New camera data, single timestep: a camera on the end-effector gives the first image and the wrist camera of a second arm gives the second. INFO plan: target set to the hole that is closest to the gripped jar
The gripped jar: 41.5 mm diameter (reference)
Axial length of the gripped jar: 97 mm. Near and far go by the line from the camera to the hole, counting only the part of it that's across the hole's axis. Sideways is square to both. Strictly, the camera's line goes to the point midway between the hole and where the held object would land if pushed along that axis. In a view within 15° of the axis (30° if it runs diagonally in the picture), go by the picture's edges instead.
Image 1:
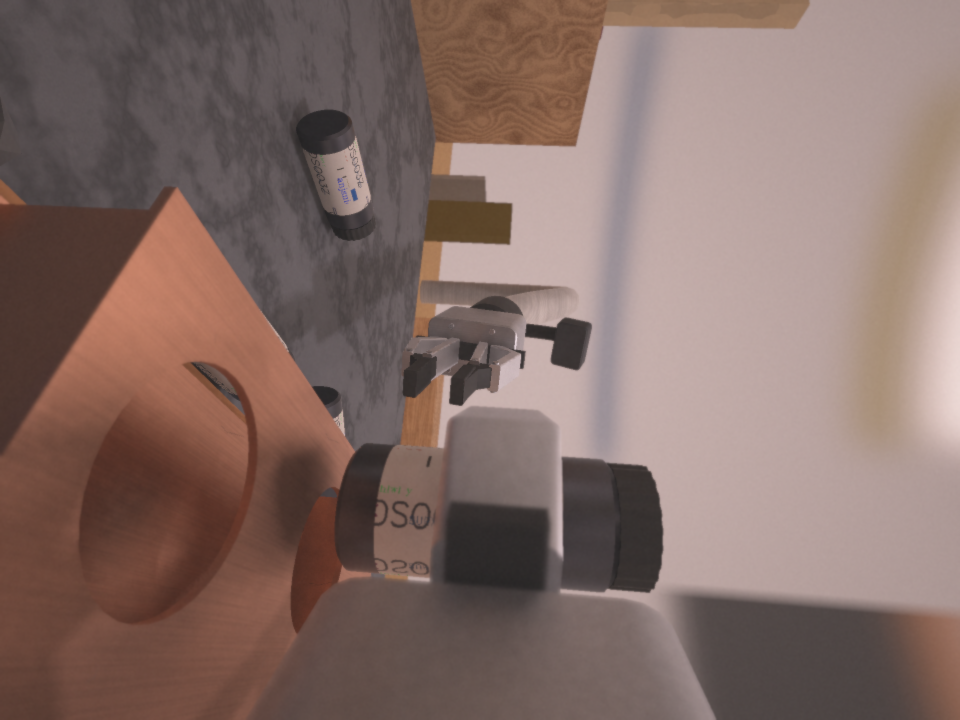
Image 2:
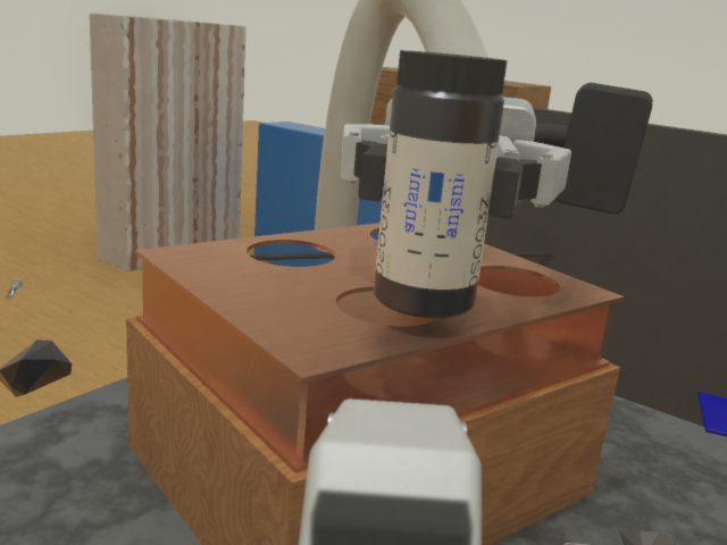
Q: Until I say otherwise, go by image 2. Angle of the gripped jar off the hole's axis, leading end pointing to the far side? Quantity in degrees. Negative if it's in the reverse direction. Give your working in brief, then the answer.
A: If it were straight, the gripped jar would be seen about 70° from end-on
It's seen about 70° from end-on
Its back end leans 70 - 70 = 0°
So: 0
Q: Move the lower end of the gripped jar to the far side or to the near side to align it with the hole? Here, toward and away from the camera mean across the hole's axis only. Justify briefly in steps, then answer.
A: Image 2: leading end at (423, 300), hole at (388, 305)
Image 1: leading end at (354, 504), hole at (322, 558)
Let g be the gap along the axis, d the offset away from image 2's camera, and s the offset to the right in image 2
s ≈ 14.2 mm
In image 2 it looks 3.3 mm out along the axis: 0.93 g + 0.36 d - 0.01 s = 3.3
In image 1 it looks -17.6 mm across the axis (down is positive): 0.64 d - 0.77 s = -17.6
Solving: g = 7.7 mm, d = -10.4 mm
So: Far side
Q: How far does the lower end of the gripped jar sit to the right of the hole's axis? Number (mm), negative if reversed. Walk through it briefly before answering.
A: Leading end at (423, 300), hole at (388, 305)
Gap along the axis ≈ 7.7 mm
Pushed straight in, it lands at (421, 318)
Its miss has a component of 33.8 px right
Scale that way ≈ 2.38 px/mm
Offset = 33.8 / 2.38 = 14.2 mm
So: 14.2
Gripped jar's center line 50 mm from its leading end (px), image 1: (501, 515)
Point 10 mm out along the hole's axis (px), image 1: (352, 560)
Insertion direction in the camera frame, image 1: [-1.00, -0.06, 0.06]
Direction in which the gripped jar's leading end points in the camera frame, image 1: [-1.00, -0.06, 0.06]
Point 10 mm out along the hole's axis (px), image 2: (391, 283)
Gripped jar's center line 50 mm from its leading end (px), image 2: (438, 180)
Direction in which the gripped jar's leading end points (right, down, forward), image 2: [-0.09, 0.94, 0.32]
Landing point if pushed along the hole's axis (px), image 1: (332, 502)
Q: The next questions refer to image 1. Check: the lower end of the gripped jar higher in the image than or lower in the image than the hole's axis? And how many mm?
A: Higher, 17.6 mm
